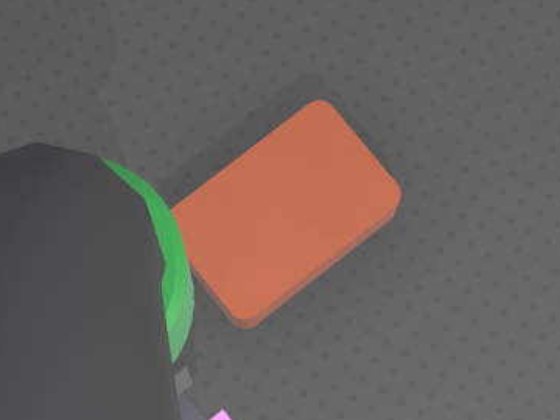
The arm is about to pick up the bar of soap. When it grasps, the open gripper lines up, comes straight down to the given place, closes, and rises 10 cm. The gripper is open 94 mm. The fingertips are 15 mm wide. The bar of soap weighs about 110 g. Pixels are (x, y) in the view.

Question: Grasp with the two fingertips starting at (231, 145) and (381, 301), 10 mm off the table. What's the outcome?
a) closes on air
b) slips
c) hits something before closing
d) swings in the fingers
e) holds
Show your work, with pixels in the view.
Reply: Way in: clear.
The fingers overlap it by 17 mm from their tips.
Width at the pads: 58 mm
Once gripped, the pads press on it about 5° from head-on.
Weight: about 110 g
Center of mass: (282, 215), 6 mm horizontally from the middle of where it's gripped
The pads can hold that.
Answer: e
